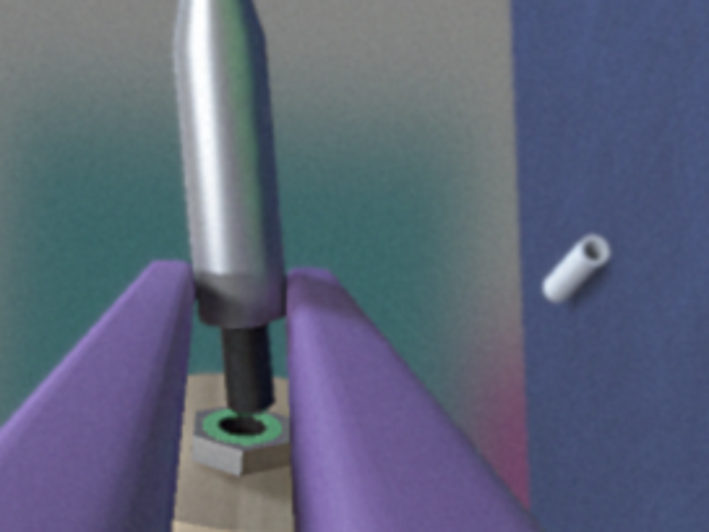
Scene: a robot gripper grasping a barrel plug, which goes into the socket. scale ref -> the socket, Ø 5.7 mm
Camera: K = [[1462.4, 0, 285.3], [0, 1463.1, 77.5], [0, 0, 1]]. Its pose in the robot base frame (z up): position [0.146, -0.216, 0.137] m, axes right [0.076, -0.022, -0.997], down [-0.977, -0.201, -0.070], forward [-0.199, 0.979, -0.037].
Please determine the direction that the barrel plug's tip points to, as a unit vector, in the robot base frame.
[-0.99, -0.07, -0.15]

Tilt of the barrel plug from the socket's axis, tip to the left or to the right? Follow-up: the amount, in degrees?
Right, 9.0°

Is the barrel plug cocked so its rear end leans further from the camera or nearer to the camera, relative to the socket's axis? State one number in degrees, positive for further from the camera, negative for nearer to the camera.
3.9

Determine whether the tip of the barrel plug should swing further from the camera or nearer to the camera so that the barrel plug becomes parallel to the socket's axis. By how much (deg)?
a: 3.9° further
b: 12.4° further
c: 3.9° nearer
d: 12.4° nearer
a

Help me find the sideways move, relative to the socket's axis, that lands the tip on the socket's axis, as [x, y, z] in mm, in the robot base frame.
[0.0, 3.2, 0.8]

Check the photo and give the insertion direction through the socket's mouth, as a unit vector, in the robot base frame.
[-1.00, 0.00, 0.00]

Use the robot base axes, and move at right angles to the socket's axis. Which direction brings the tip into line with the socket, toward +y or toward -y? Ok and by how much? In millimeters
+y, 3.2 mm

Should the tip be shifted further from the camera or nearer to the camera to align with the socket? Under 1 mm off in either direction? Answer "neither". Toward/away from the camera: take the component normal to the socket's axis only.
Further

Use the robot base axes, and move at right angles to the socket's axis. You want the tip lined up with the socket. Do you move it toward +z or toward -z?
+z
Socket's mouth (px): (242, 426)
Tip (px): (251, 410)
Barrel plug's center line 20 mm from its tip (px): (236, 234)
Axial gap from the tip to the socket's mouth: 3.4 mm
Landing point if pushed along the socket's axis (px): (249, 439)
